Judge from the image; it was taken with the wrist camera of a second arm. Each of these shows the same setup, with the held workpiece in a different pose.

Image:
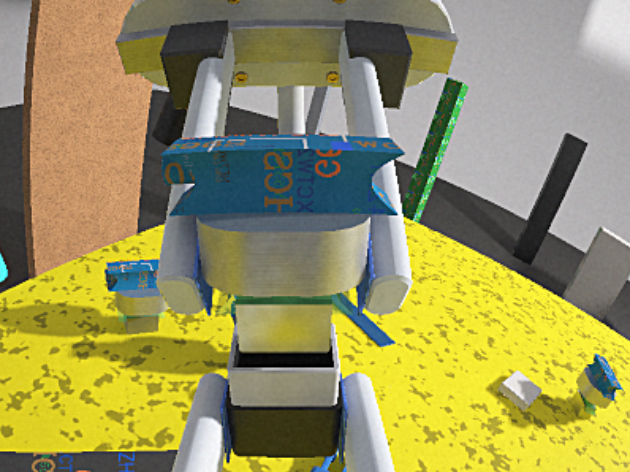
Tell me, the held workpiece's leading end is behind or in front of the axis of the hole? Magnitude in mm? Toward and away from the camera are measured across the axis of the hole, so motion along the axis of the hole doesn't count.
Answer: 0 mm
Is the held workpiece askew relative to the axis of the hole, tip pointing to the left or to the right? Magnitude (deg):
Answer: 0°
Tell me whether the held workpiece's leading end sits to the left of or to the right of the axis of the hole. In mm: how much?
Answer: 0 mm
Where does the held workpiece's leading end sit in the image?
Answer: (284, 334)

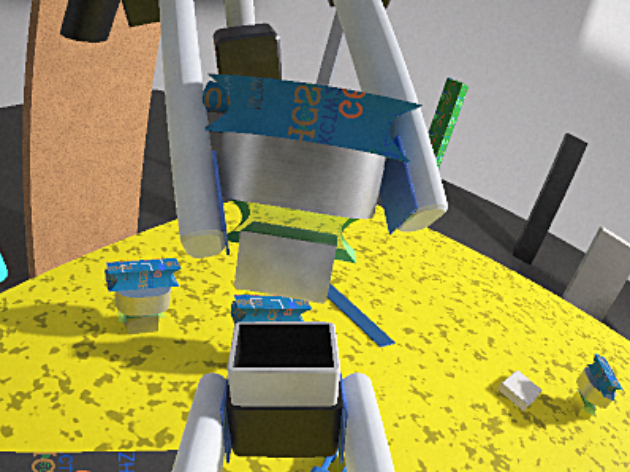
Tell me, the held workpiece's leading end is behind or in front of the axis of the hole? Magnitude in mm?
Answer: 4 mm behind
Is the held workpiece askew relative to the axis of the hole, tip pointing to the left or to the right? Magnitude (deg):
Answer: 9° left
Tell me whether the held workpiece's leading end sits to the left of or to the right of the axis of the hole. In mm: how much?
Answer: 0 mm
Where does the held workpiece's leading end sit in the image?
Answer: (283, 287)

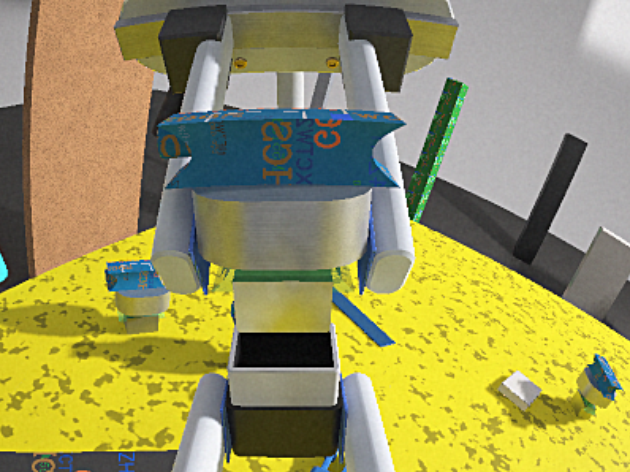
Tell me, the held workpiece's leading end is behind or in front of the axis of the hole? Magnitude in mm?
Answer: 0 mm
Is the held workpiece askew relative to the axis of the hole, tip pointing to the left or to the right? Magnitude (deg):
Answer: 0°
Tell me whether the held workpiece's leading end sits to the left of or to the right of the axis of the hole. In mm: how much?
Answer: 0 mm
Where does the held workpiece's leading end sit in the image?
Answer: (283, 315)

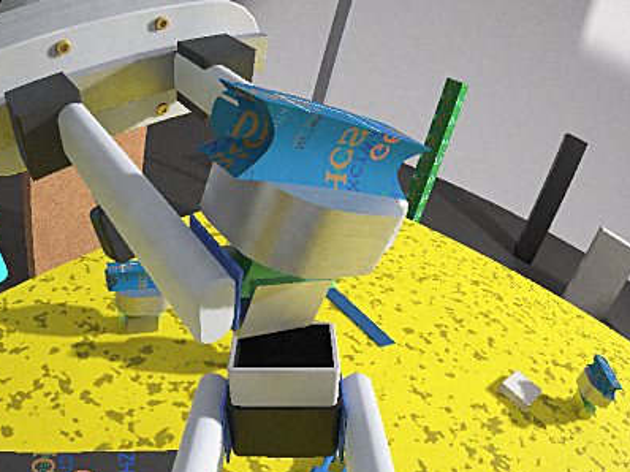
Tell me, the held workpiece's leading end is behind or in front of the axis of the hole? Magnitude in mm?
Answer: 4 mm in front
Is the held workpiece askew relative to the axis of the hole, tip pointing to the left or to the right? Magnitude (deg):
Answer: 20° left
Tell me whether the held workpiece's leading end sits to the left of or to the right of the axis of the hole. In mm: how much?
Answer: 6 mm left
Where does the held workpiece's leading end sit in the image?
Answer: (258, 312)
